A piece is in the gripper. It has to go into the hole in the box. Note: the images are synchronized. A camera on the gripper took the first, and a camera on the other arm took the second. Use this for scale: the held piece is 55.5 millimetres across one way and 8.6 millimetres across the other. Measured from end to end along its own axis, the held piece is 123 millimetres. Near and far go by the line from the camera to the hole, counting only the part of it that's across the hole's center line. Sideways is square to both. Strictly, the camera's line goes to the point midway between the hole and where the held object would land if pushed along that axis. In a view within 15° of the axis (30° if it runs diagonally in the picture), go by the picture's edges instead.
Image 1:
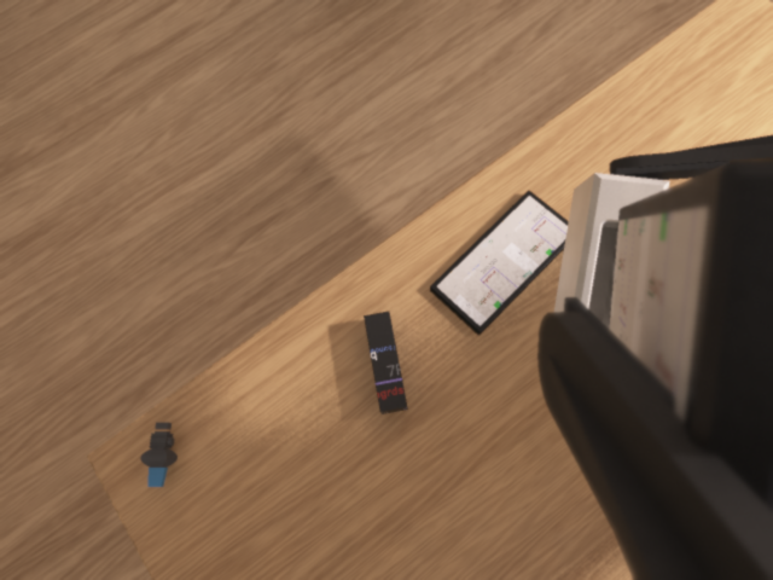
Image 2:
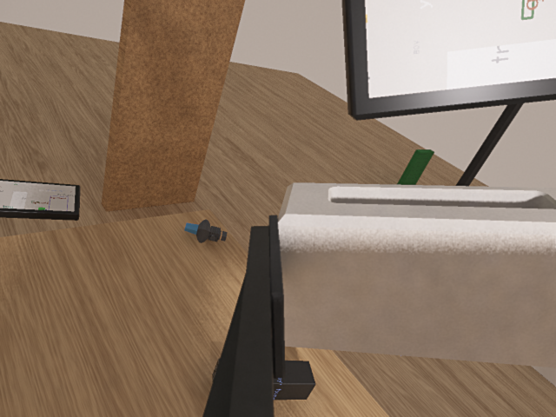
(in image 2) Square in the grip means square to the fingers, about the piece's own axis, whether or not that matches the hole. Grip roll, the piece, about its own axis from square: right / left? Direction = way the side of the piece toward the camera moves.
Left
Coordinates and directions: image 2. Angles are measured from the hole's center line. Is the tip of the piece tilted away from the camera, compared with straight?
No
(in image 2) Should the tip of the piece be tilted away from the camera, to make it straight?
Yes
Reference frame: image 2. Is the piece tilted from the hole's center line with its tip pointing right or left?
Right
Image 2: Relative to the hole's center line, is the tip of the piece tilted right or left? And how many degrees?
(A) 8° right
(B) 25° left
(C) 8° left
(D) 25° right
A
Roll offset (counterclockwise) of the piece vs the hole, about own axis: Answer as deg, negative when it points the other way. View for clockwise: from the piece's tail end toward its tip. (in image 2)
5
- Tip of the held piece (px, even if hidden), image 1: [625, 295]
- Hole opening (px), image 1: [605, 300]
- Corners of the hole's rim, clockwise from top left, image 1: [603, 220], [633, 224], [607, 380], [577, 375]
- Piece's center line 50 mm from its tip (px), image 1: [646, 321]
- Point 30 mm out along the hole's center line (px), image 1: [629, 306]
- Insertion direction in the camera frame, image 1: [0.16, -0.04, 0.99]
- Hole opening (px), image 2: [437, 196]
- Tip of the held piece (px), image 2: [464, 108]
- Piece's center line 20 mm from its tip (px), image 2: [467, 18]
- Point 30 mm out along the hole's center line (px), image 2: [455, 81]
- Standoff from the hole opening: 24 mm
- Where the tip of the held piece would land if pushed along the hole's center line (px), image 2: [449, 197]
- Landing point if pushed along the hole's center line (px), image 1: [607, 292]
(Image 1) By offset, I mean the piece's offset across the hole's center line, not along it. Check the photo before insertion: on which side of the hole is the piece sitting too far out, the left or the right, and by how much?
The right, 1 mm
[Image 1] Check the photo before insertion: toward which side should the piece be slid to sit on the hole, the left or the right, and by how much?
The left, 1 mm
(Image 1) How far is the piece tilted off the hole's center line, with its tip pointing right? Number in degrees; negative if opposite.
10
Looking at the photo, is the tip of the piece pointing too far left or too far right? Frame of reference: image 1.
It's pointing too far right.
